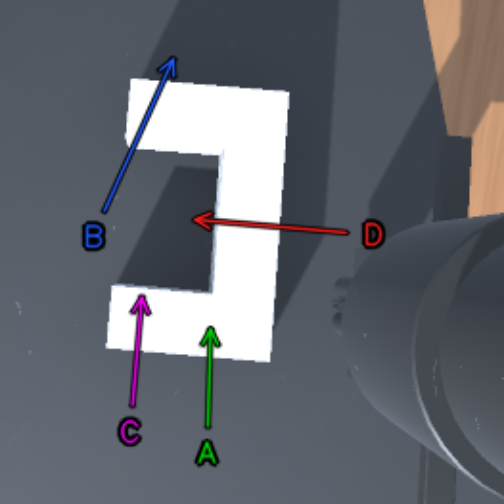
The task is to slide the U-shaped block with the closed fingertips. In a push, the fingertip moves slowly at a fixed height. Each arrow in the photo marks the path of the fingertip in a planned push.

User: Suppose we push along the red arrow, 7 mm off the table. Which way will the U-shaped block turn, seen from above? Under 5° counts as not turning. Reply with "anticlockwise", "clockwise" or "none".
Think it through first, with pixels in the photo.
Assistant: The push goes from (346, 232) to (195, 219).
In the photo, it goes mostly left.
The center of mass is at (212, 220).
The push's line passes through the center of mass.
Pushing left, through the center of mass, slides it with almost no turn.
Answer: none
